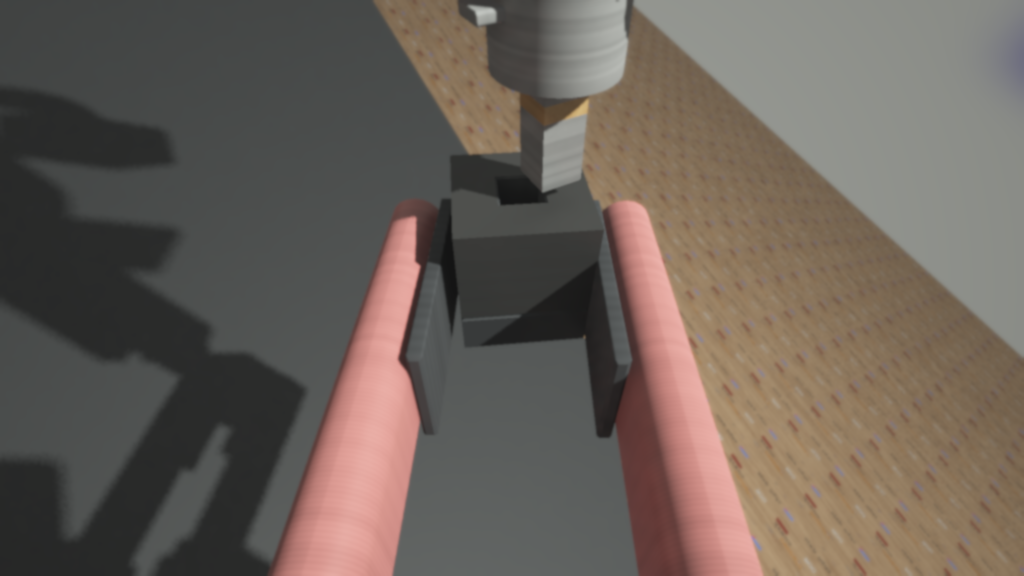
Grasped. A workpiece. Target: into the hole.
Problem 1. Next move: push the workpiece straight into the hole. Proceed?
No. Turn the workpiece 22° clockwise, as seen from its tail end. Shift the workpiece 4.4 mm to the left. Then guide it straight in.

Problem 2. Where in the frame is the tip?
(550, 175)

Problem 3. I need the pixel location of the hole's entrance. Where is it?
(520, 189)

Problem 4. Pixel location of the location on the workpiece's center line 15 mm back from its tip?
(554, 74)

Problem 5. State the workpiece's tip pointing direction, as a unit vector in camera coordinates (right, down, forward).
[0.02, 0.68, 0.73]

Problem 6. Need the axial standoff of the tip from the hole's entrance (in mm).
2.8

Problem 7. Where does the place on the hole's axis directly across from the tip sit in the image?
(520, 173)
